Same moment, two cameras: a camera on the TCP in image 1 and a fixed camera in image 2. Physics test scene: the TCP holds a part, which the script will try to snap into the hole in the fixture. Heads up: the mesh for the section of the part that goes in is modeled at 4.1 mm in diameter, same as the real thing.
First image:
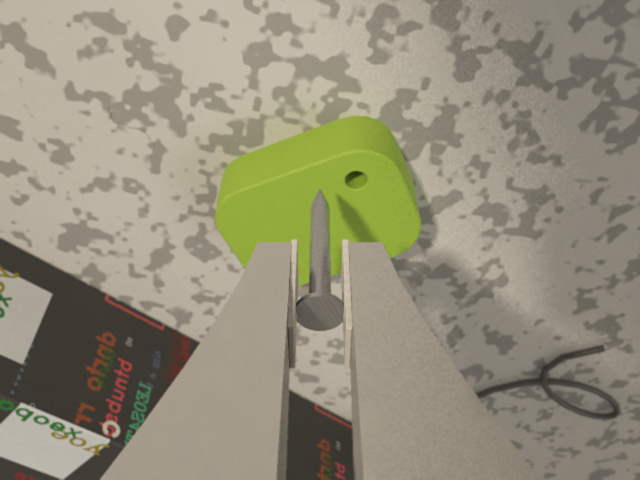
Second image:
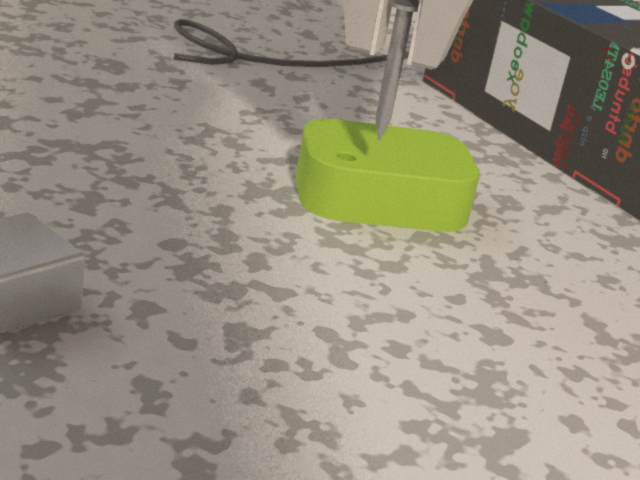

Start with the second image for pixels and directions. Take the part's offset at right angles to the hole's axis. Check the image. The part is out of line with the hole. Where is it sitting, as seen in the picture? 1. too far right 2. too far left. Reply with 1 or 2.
1
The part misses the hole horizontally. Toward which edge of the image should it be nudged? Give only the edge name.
left
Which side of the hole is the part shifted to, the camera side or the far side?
The camera side, 5 mm.
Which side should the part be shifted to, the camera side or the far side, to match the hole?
The far side, 5 mm.
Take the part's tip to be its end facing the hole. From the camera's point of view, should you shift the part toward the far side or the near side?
The far side
